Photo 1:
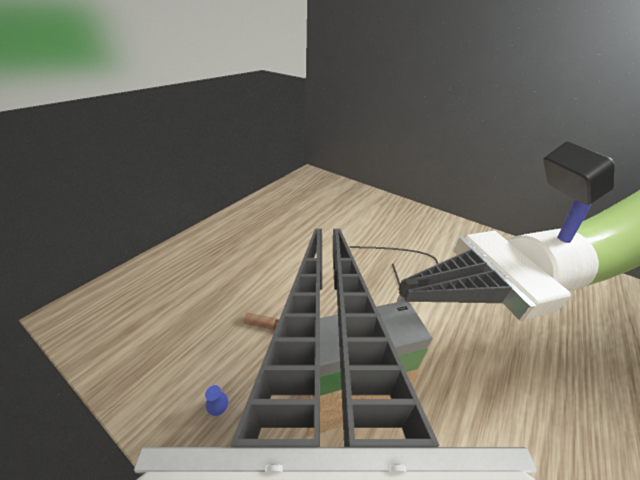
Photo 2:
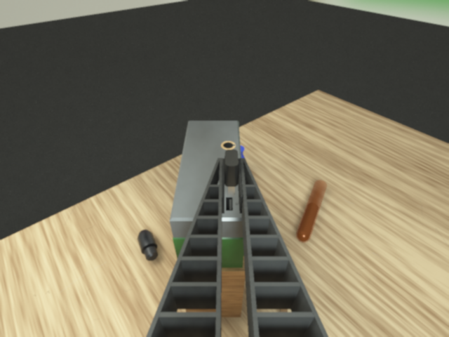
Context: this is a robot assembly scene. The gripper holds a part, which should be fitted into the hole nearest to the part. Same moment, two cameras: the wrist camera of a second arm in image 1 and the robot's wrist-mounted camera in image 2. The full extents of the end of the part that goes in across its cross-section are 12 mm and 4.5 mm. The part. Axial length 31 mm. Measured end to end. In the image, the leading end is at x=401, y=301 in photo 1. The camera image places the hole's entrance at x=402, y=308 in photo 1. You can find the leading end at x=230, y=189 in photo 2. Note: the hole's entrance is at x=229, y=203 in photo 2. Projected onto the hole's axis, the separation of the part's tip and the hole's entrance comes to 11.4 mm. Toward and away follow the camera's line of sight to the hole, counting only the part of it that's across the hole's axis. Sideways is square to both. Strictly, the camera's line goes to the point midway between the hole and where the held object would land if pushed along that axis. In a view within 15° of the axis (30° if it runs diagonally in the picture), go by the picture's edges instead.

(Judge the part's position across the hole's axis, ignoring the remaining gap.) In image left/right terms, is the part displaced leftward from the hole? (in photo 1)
Yes
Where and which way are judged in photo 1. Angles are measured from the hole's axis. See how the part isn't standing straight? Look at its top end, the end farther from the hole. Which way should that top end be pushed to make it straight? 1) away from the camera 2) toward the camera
2
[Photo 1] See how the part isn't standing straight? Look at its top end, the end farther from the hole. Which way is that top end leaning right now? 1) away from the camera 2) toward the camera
1
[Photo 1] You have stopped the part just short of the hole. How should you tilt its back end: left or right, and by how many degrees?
Left, 5°
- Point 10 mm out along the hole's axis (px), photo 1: x=404, y=302
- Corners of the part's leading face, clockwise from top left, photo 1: x=396, y=300, x=405, y=299, x=407, y=302, x=398, y=303
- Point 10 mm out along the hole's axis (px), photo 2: x=229, y=194
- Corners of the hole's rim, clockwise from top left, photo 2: x=225, y=197, x=232, y=197, x=232, y=210, x=225, y=210
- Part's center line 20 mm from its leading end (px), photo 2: x=231, y=170
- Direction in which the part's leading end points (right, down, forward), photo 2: [0.00, 0.66, 0.75]
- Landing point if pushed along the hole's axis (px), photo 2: x=230, y=200
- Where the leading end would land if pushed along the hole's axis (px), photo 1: x=399, y=308
